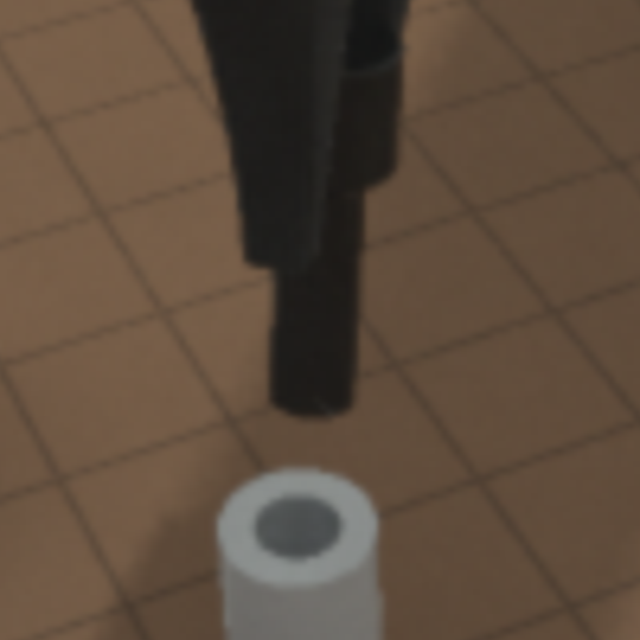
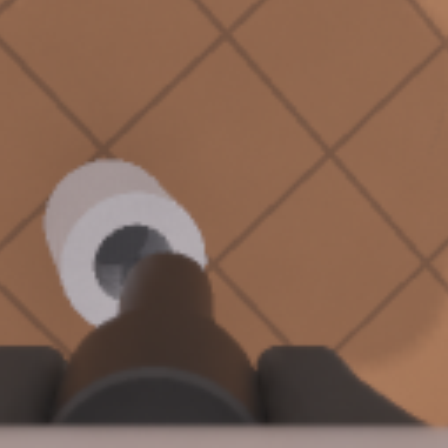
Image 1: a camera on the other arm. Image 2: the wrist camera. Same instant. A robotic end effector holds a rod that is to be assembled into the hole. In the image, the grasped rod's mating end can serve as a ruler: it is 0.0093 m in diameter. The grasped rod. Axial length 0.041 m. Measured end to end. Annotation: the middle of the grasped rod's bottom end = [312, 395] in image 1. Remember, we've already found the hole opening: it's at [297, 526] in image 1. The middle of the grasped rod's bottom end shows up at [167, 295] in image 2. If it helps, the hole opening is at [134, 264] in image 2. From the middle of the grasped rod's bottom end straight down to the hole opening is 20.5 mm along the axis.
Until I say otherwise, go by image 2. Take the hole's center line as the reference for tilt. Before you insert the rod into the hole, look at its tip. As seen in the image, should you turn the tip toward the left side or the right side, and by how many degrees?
The left side, 13 degrees
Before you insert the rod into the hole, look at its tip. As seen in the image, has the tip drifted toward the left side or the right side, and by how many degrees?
The right side, 13 degrees
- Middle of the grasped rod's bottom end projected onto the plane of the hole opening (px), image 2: [133, 244]
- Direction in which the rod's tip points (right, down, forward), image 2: [0.00, -0.16, 0.99]
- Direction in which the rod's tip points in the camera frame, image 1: [-0.03, 0.89, 0.45]
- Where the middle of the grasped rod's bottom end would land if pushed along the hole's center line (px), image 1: [318, 530]
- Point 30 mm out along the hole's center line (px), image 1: [286, 325]
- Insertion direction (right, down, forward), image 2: [-0.22, -0.16, 0.96]
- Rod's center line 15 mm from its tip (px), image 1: [317, 271]
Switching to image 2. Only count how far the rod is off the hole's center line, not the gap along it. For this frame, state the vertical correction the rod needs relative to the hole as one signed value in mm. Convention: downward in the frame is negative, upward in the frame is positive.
-2.4 mm
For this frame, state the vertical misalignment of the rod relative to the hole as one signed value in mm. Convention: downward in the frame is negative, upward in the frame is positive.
+2.4 mm
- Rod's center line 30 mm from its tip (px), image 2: [158, 414]
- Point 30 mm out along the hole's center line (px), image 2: [187, 350]
